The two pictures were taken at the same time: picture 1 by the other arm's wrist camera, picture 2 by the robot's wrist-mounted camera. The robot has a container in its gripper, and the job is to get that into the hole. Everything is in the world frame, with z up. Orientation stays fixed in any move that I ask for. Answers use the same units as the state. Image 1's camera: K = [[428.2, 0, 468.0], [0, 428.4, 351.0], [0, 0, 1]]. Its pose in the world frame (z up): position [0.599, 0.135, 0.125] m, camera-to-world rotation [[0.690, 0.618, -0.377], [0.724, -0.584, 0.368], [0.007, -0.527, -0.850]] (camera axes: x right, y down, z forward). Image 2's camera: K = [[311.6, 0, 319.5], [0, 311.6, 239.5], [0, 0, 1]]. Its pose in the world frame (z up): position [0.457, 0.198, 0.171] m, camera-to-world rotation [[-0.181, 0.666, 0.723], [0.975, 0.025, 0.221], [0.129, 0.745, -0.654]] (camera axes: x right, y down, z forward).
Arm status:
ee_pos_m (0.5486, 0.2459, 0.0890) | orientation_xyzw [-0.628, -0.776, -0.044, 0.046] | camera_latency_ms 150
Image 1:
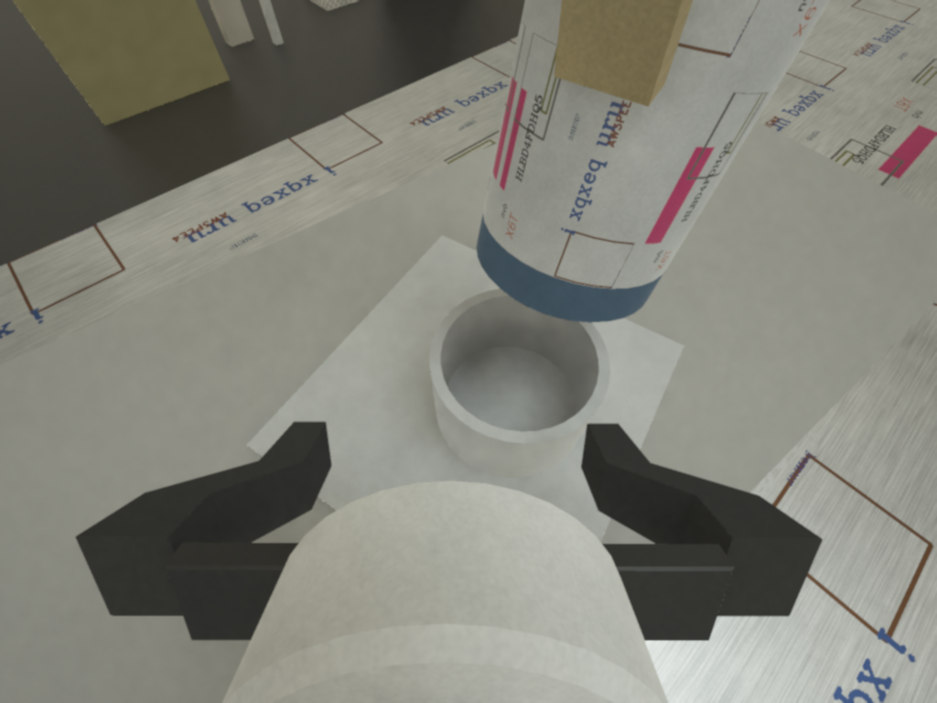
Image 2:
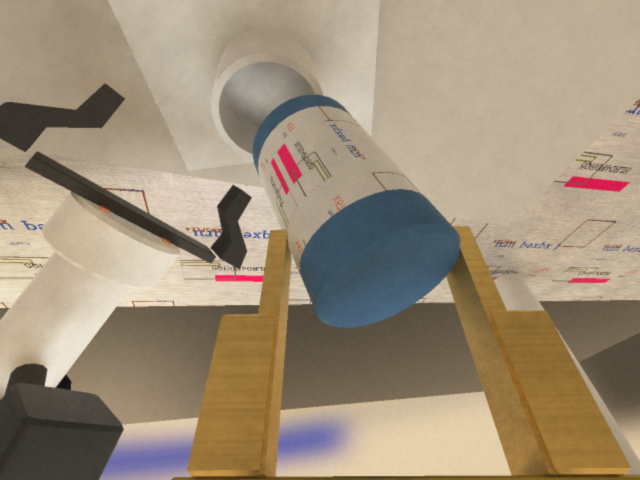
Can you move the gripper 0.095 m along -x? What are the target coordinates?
(0.4536, 0.2459, 0.0890)
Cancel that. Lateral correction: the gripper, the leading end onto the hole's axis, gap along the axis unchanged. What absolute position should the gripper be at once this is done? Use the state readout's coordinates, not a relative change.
(0.5509, 0.2284, 0.0890)
